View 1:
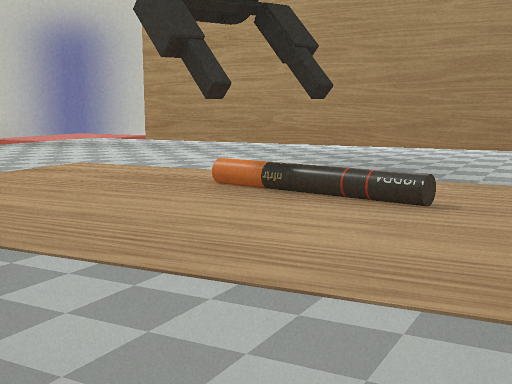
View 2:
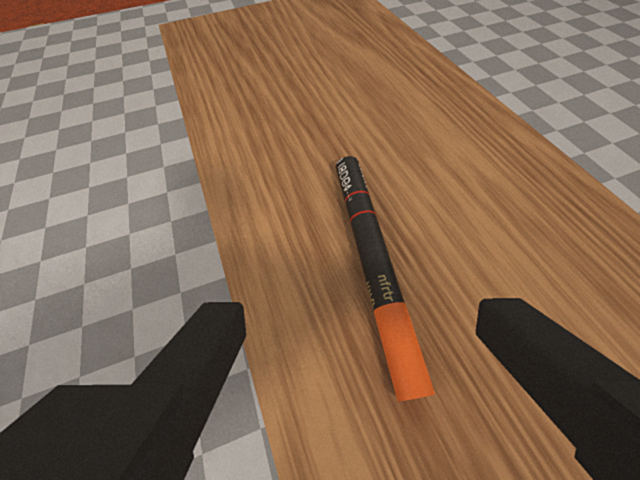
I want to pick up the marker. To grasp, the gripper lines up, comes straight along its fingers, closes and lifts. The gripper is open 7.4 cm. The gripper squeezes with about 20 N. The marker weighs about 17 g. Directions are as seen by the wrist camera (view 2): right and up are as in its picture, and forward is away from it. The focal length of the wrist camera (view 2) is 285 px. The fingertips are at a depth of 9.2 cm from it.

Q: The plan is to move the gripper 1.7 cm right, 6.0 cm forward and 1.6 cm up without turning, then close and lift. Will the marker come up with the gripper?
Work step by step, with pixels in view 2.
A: Open fingertips: (306, 259) and (445, 257)
Their height above the table: 1.3 cm
Way in: clear.
The fingers overlap it by 1.1 cm from their tips.
Width at the pads: 1.4 cm
Once gripped, the pads press on it about 15° from head-on.
Weight: about 17 g
Center of mass: (374, 256)
The pads can hold that.
Answer: Yes

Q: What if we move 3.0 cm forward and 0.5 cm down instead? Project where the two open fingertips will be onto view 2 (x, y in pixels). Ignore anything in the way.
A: (263, 310) and (436, 308)

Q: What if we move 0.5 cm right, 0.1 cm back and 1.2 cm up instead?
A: (259, 283) and (491, 279)
